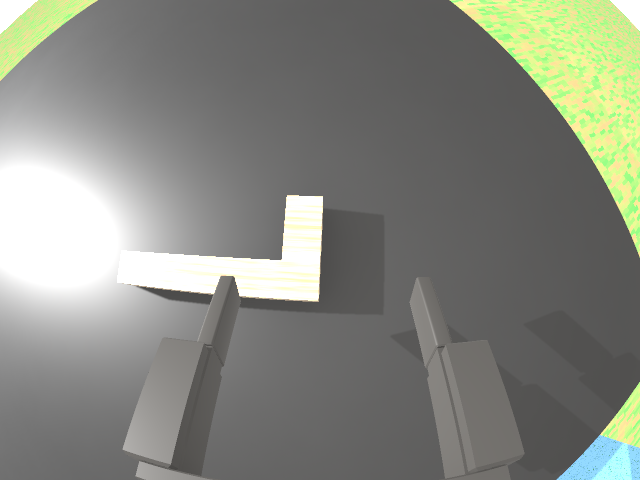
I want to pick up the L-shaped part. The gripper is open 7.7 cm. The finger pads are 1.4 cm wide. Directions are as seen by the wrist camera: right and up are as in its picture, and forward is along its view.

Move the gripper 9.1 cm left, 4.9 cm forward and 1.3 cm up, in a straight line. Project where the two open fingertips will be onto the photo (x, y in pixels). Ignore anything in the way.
(133, 252) and (237, 255)

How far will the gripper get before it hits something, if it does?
About 5.5 cm
